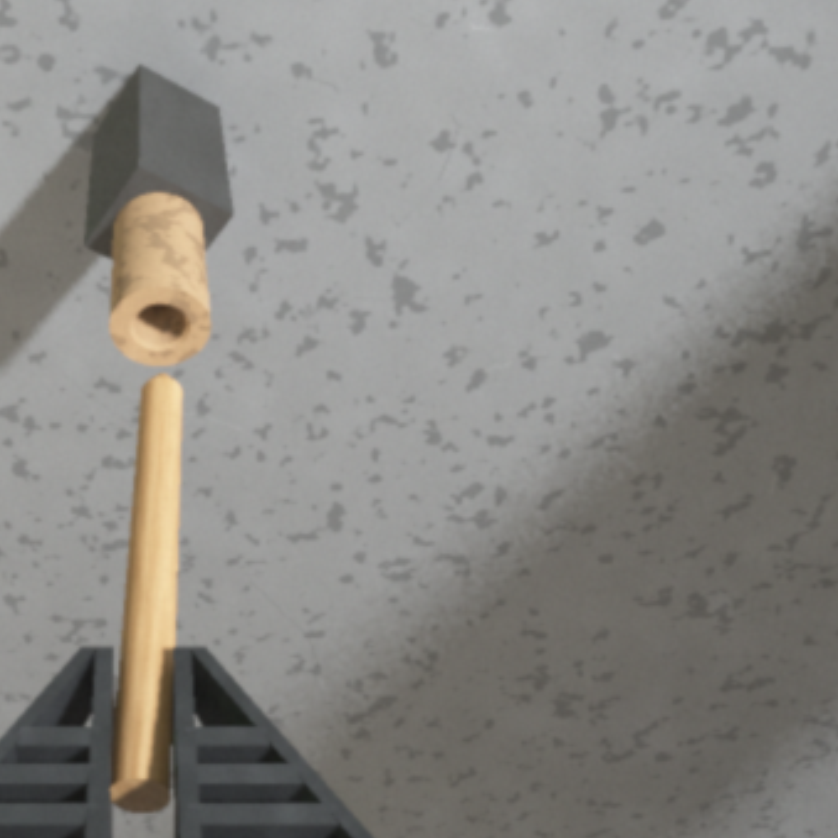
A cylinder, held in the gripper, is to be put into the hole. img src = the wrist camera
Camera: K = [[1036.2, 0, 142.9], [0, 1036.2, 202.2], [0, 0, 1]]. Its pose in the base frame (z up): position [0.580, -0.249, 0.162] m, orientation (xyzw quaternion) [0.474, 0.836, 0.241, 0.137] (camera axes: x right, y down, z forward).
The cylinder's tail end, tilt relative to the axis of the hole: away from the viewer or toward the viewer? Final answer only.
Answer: Toward
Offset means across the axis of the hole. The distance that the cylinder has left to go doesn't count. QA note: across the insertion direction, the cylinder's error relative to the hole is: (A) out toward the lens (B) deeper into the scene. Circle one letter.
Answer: B
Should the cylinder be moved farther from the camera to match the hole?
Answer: No
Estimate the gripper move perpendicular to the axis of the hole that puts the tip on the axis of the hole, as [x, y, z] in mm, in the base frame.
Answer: [-4.7, -3.2, 0.0]
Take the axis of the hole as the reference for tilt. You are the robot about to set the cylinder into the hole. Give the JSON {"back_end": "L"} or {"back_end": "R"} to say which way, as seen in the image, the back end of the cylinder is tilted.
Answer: {"back_end": "L"}
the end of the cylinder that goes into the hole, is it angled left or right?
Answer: right
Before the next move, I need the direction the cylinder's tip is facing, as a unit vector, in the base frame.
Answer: [0.00, 0.06, -1.00]
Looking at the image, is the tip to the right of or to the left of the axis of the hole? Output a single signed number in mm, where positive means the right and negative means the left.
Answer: 0.2
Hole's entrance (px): (160, 327)
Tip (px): (162, 376)
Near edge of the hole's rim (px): (159, 306)
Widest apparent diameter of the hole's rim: 52 px
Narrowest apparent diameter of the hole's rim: 41 px
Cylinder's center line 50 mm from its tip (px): (142, 744)
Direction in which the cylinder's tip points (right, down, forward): [0.05, -0.51, 0.86]
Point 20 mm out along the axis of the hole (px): (162, 439)
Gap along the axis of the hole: 3.1 mm
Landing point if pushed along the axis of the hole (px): (162, 360)
